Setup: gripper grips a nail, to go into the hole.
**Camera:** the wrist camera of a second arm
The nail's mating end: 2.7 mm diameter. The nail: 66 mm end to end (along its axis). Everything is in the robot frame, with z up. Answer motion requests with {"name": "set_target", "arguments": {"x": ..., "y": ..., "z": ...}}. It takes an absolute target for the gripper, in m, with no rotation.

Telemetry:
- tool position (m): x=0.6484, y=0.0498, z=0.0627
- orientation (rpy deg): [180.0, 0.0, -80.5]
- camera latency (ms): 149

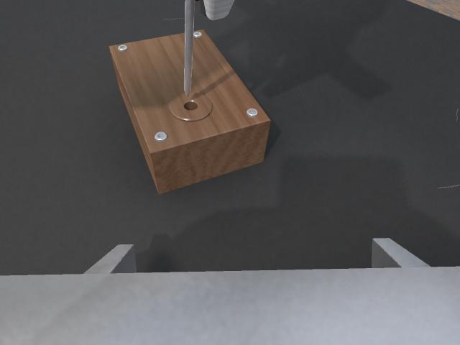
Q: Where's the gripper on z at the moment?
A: 0.0627 m

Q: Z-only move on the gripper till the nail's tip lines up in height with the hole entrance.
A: {"name": "set_target", "arguments": {"x": 0.6484, "y": 0.0498, "z": 0.0596}}
